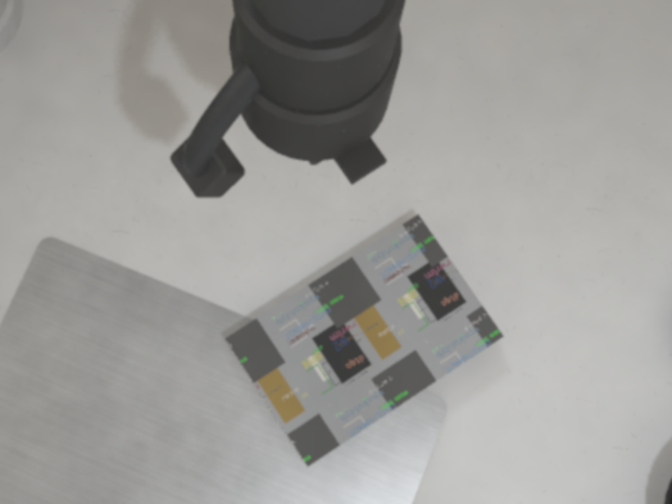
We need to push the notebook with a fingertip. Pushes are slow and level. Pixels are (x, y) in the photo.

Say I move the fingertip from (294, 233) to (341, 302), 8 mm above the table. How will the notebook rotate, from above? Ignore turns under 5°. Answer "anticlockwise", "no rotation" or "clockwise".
no rotation
